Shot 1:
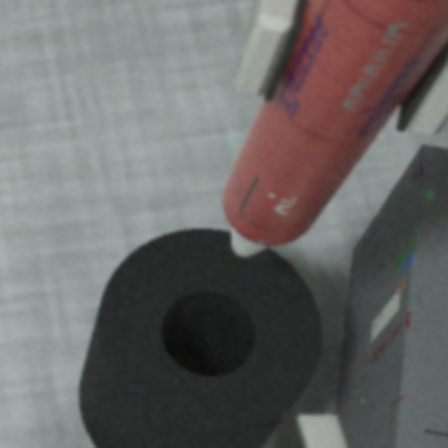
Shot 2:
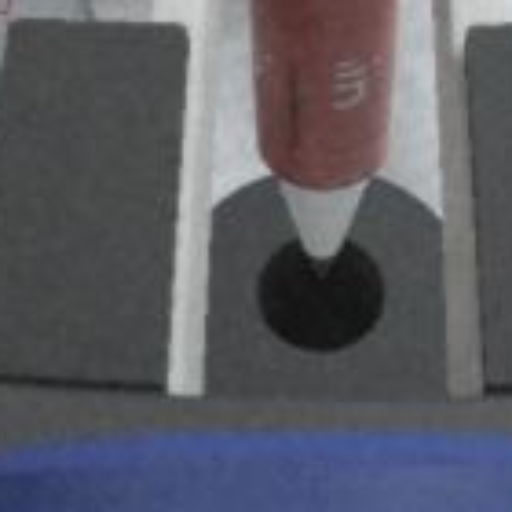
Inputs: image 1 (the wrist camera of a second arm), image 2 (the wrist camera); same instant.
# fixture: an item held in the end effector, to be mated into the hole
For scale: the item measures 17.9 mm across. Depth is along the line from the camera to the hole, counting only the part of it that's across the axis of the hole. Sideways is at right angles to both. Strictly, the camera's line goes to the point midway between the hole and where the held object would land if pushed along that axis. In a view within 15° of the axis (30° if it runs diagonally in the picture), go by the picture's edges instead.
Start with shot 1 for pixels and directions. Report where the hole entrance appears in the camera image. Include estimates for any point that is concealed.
[208, 333]
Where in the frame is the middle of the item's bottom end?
[238, 256]
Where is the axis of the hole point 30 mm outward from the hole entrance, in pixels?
[237, 274]
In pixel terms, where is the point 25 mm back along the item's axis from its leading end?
[261, 217]
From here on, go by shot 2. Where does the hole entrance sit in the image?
[320, 292]
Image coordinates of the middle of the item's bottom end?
[321, 272]
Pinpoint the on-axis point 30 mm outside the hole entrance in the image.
[320, 227]
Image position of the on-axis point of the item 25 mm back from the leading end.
[322, 178]
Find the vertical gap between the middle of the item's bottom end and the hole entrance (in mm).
27
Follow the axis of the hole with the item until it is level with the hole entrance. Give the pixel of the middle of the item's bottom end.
[321, 325]
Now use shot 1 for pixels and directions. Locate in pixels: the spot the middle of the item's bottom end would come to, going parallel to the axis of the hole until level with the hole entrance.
[212, 310]
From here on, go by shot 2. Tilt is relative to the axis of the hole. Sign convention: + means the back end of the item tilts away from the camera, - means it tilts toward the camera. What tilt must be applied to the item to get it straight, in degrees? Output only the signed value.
-11
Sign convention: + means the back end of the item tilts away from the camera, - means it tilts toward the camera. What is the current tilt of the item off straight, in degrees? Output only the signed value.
+11
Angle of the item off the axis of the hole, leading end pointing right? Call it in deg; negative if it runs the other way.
-1
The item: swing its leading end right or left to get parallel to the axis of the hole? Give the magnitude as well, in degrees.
1° right
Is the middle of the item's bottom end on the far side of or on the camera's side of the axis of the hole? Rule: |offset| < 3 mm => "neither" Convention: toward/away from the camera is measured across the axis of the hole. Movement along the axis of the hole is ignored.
Camera's side
